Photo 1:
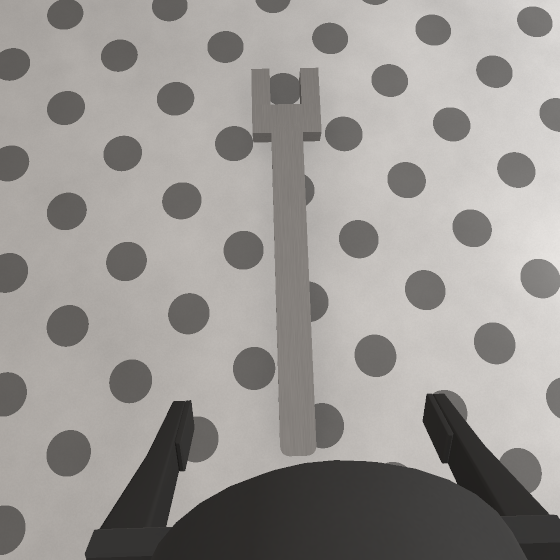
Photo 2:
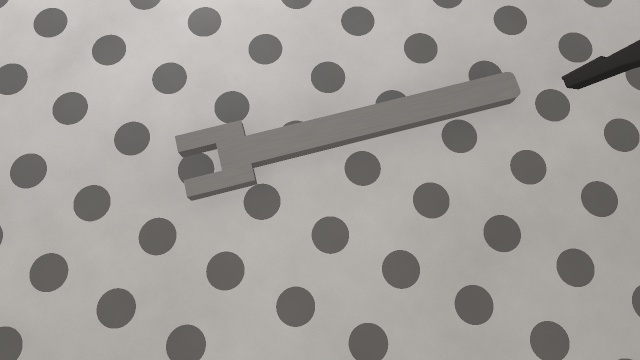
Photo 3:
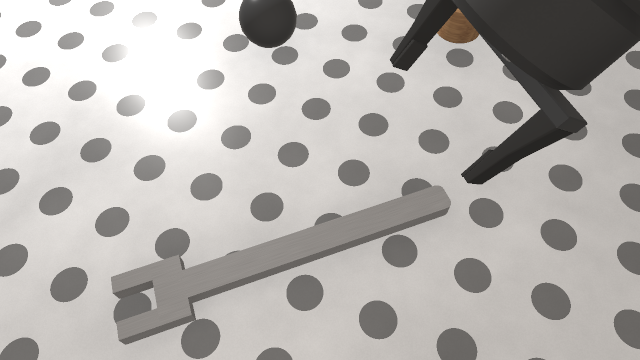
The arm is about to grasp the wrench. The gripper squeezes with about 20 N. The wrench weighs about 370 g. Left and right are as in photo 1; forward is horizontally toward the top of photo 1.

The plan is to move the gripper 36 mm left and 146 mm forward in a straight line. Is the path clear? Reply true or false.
true
